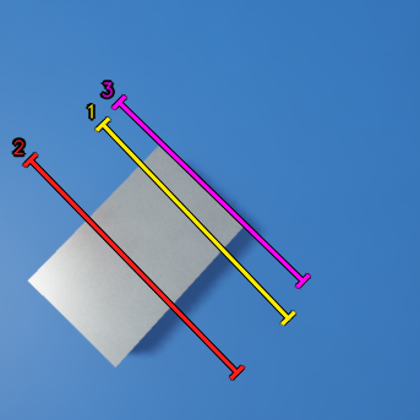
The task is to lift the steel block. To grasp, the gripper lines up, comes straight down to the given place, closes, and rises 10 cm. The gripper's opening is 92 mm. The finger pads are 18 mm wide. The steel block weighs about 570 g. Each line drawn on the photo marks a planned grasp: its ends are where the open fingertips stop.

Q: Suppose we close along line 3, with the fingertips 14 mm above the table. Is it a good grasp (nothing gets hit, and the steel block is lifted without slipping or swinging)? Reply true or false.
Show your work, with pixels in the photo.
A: Open fingertips: (119, 102) and (303, 281)
Way in: clear.
The fingers overlap it by 18 mm from their tips.
Width at the pads: 37 mm
Once gripped, the pads press on it head-on.
Weight: about 570 g
Center of mass: (137, 255), 30 mm horizontally from the middle of where it's gripped
The pads can hold that.
Answer: true
